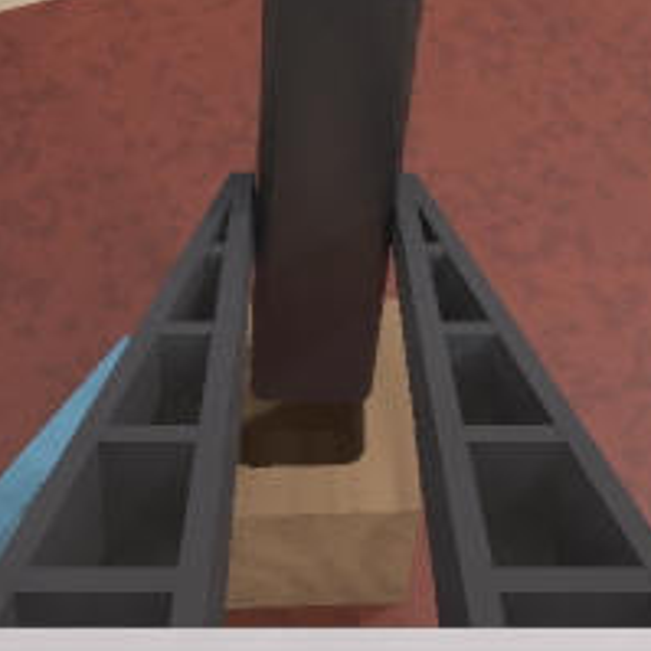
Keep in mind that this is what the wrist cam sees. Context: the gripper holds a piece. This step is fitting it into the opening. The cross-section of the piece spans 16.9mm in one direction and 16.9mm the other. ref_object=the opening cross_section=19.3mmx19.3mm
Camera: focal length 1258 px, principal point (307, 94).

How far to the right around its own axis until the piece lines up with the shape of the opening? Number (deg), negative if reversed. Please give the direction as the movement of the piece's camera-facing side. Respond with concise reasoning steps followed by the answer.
Across its tip, its midline runs from (250, 350) to (370, 353)
Matched to the opening, that would run from (250, 351) to (370, 352)
So it's rolled about 2° to the left
Final answer: 2
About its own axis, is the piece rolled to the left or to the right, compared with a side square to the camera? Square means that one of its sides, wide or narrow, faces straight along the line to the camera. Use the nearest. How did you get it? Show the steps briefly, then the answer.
Across its tip, its midline runs from (250, 350) to (370, 353)
Square to the camera, that would run from (250, 346) to (370, 357)
So it's rolled about 4° to the right
Final answer: right
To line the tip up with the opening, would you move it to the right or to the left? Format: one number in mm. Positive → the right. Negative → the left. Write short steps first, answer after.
Tip at (310, 352), opening at (296, 402)
Gap along the axis ≈ 10.7 mm
Pushed straight in, it lands at (310, 387)
Its miss has a component of 13.8 px to the right
Scale that way ≈ 6.8 px/mm
Offset = 13.8 / 6.8 = 2.0 mm
Final answer: -2.0
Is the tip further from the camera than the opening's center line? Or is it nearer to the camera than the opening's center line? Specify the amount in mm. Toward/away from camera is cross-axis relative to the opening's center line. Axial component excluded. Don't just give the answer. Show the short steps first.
Tip at (310, 352), opening at (296, 402)
Gap along the axis ≈ 10.7 mm
Pushed straight in, it lands at (310, 387)
Its miss has a component of 14.9 px further from the camera
Scale that way ≈ 6.27 px/mm
Offset = 14.9 / 6.27 = 2.4 mm
Final answer: further, 2.4 mm
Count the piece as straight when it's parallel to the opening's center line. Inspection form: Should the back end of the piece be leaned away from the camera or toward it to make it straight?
The back end should be leaned 11° toward the camera.
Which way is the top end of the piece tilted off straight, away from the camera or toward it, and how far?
Away from the camera, 11 degrees
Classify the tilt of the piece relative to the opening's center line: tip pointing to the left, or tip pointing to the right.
left
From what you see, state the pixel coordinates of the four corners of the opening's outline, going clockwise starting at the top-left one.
(231, 345), (358, 341), (366, 462), (230, 467)
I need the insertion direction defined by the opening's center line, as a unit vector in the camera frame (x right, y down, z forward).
[0.00, 0.64, 0.77]
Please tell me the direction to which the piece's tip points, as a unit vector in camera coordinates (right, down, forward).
[-0.05, 0.77, 0.64]
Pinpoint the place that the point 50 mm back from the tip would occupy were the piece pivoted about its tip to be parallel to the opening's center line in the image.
(310, 134)
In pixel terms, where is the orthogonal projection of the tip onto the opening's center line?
(296, 367)
